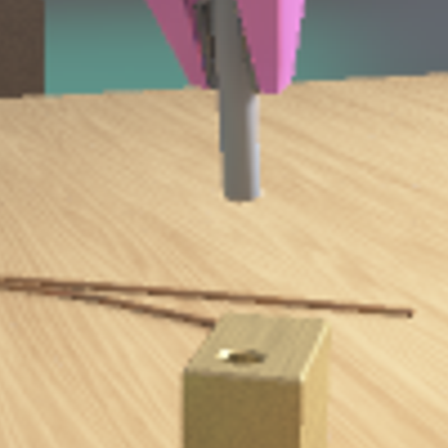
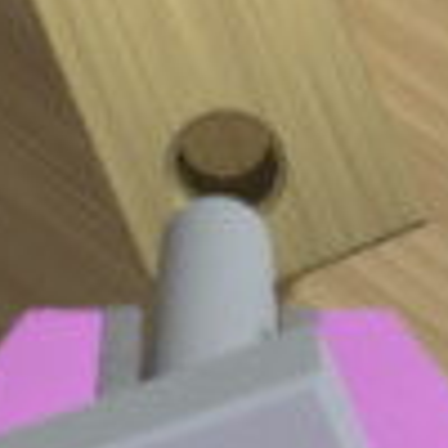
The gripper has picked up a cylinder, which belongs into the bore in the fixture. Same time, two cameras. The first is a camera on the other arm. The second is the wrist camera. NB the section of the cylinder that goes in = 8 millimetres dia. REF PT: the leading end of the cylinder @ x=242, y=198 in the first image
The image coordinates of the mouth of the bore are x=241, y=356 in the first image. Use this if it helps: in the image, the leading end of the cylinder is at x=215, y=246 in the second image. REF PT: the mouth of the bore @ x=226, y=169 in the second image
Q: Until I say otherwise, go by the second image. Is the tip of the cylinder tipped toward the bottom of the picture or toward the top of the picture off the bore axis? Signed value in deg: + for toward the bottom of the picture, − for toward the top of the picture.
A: -6.3
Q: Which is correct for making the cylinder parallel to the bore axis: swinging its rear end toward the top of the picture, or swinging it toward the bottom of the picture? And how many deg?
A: up, 6.3°
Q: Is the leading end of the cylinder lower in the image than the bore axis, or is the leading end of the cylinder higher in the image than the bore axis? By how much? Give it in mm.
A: higher, 1 mm
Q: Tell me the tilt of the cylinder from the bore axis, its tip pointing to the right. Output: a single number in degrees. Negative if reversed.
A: +0.7
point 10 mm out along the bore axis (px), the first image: x=242, y=313
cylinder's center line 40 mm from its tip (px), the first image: x=232, y=10
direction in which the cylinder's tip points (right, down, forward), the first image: [0.11, 0.93, 0.36]
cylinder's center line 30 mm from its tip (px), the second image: x=210, y=409
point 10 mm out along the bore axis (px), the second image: x=226, y=190
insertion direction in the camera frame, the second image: [0.00, 0.04, 1.00]
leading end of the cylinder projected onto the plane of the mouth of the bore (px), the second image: x=214, y=164
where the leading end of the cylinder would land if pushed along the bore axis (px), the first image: x=238, y=355
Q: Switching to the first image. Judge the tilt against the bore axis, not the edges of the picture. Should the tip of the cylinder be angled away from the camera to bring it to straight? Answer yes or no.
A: no
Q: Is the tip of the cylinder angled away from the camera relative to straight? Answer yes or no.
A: yes
